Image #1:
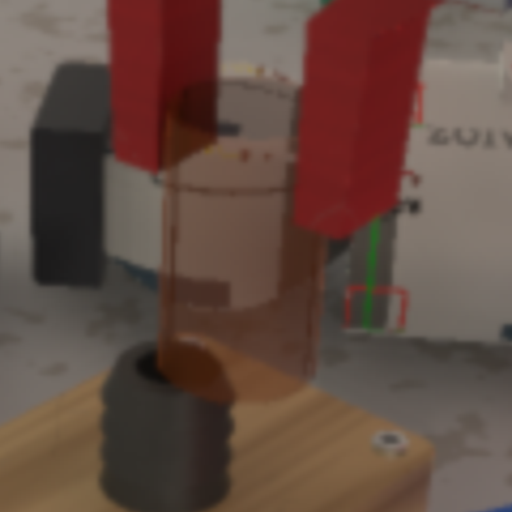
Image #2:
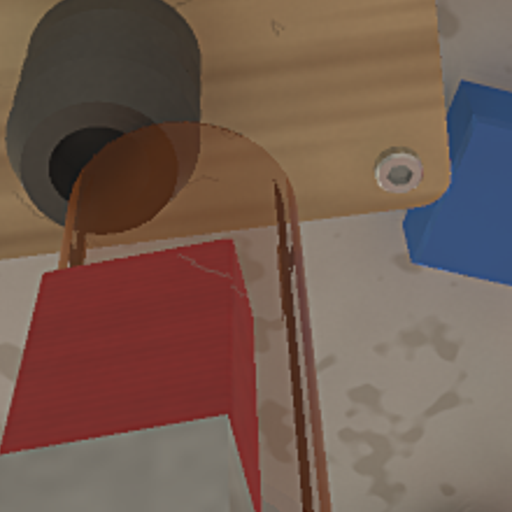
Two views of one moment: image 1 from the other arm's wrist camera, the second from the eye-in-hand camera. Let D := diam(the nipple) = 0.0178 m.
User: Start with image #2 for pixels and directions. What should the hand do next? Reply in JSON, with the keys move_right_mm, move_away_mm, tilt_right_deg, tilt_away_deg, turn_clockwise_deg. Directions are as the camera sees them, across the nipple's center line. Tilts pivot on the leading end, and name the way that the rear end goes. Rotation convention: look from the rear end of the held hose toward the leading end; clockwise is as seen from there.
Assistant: {"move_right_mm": -7.7, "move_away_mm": -4.4, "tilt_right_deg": 0, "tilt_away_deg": 0, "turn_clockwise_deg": 0}
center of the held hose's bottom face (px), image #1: (237, 364)
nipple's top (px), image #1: (168, 366)
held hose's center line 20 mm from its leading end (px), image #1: (245, 224)
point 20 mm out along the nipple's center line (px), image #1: (173, 226)
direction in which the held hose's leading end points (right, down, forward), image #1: [-0.02, 0.85, 0.53]
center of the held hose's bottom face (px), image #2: (183, 217)
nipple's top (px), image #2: (99, 169)
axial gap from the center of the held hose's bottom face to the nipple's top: 0.1 mm
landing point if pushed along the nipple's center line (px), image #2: (183, 216)
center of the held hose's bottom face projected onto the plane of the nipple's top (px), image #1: (237, 364)
